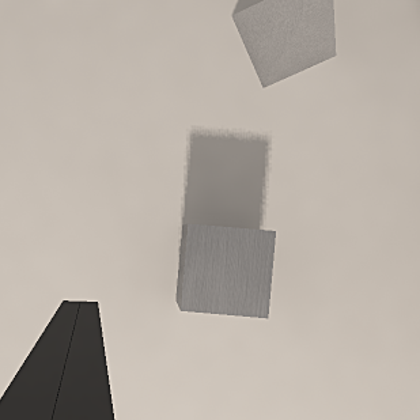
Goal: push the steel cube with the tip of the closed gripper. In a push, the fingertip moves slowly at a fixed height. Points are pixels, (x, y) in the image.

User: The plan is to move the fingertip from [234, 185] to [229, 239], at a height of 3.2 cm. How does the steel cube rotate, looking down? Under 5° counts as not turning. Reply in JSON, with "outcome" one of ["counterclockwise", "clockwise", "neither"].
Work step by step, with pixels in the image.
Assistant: In the image, it goes mostly down.
The center of mass is at [222, 268]. Projected to the push's height, it's at [226, 270].
The push's line passes through the center of mass.
Pushing down, through the center of mass, slides it with almost no turn.
Answer: {"outcome": "neither"}
